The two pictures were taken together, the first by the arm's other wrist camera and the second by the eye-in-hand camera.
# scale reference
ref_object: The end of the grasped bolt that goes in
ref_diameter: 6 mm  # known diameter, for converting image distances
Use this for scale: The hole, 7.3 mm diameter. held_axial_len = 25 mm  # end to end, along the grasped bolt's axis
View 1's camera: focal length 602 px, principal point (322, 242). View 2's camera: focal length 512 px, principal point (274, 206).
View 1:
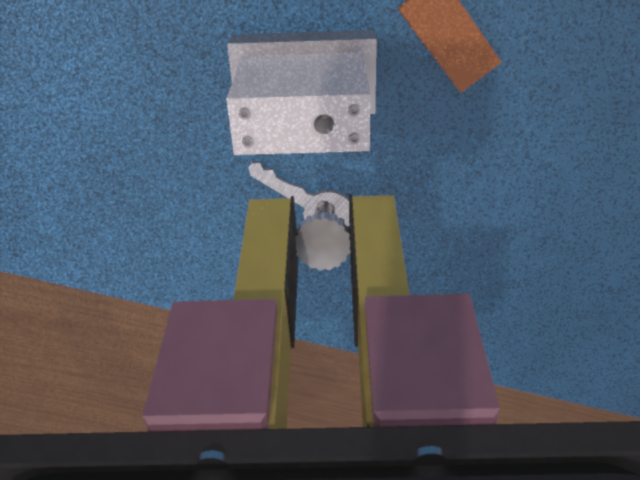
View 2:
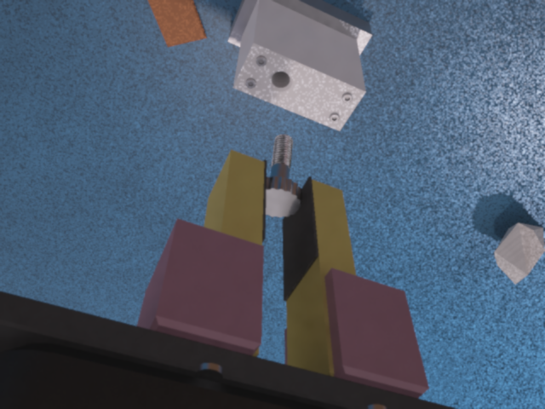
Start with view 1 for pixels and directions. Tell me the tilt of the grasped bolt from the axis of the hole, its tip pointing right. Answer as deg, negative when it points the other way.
+1

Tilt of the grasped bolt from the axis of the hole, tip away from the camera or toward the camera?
away

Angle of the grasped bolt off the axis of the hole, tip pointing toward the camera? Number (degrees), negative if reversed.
-11

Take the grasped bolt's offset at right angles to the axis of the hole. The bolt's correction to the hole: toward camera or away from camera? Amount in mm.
Toward camera, 5.7 mm.
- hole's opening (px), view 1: (324, 125)
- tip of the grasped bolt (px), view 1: (325, 209)
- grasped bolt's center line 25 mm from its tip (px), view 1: (322, 244)
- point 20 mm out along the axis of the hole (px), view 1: (324, 152)
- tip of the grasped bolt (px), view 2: (283, 139)
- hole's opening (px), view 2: (280, 81)
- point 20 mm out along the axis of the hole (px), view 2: (279, 109)
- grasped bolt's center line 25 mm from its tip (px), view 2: (276, 203)
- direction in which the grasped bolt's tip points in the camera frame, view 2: [0.10, -0.81, 0.57]
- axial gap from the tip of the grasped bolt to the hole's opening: 45.0 mm
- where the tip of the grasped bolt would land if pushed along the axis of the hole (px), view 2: (286, 69)
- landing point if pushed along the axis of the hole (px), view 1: (325, 140)
